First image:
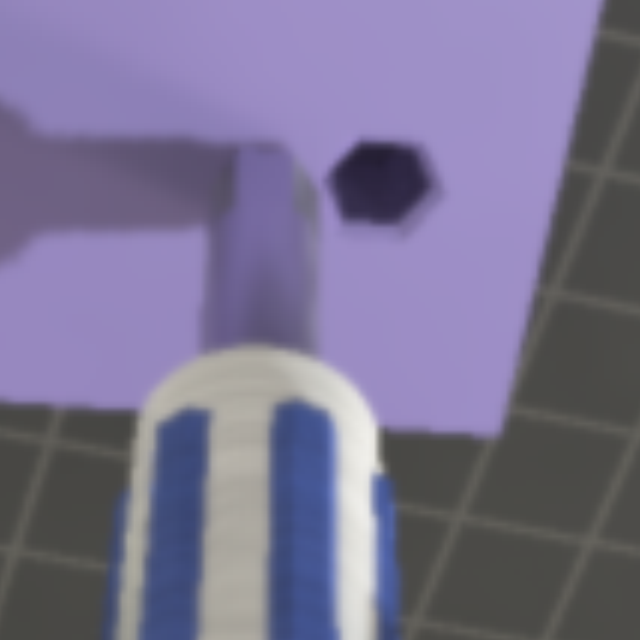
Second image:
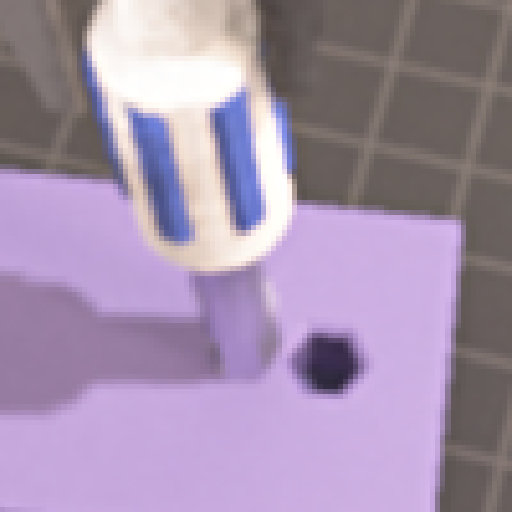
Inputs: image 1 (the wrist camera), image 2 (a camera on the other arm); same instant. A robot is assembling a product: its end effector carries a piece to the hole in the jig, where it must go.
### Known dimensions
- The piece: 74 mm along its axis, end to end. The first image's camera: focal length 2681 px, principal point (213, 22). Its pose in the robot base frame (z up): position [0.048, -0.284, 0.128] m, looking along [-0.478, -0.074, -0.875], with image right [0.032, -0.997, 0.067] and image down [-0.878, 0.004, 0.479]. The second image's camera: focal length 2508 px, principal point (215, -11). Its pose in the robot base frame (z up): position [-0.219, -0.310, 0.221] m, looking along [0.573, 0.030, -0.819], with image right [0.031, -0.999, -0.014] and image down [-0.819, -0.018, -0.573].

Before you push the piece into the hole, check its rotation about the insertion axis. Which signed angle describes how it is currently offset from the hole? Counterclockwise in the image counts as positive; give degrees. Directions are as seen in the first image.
+7°

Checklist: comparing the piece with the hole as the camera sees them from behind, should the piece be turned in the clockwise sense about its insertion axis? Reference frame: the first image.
Yes

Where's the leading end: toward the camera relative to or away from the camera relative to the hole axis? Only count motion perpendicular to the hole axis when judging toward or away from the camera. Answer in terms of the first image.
toward

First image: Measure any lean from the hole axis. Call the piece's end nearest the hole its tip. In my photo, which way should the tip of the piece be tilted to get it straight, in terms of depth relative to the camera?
Toward the camera

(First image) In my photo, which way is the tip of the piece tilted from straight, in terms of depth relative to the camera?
Away from the camera

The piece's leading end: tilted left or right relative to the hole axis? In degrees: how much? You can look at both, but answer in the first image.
right, 6°

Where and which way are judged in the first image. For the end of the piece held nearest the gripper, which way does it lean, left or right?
left

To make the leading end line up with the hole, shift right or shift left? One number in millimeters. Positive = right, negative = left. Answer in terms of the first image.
+9.6

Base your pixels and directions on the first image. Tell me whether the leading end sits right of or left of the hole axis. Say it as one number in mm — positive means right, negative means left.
-9.6
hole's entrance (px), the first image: (378, 189)
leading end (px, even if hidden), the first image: (264, 187)
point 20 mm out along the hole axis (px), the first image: (409, 323)
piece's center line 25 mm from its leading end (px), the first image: (259, 355)
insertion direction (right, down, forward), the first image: [-0.07, -0.48, 0.87]
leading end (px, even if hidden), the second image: (246, 350)
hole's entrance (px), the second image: (324, 359)
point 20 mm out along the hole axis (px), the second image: (328, 284)
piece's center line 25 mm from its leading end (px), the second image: (224, 252)
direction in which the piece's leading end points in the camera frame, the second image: [0.11, 0.58, 0.81]
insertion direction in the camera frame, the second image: [0.01, 0.57, 0.82]
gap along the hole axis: 0.6 mm
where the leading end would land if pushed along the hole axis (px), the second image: (246, 352)
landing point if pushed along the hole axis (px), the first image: (263, 183)

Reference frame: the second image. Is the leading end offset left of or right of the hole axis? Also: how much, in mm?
left, 10.0 mm
